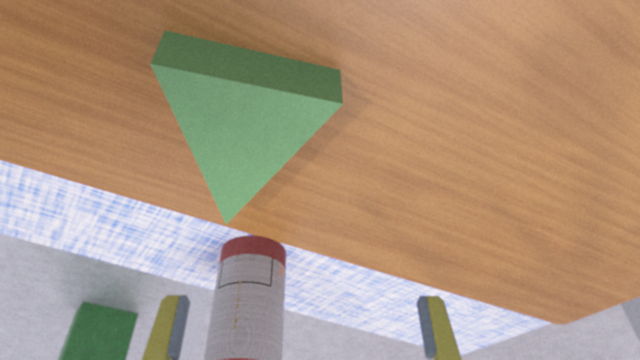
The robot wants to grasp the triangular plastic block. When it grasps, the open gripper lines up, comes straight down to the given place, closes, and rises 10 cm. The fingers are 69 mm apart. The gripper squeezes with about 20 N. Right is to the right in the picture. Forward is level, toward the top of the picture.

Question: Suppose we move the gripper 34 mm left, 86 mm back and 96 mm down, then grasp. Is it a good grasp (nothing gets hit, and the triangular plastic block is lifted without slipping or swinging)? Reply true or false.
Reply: false

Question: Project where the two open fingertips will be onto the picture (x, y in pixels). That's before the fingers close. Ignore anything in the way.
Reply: (196, 210) and (310, 211)

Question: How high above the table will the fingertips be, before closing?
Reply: 10 mm
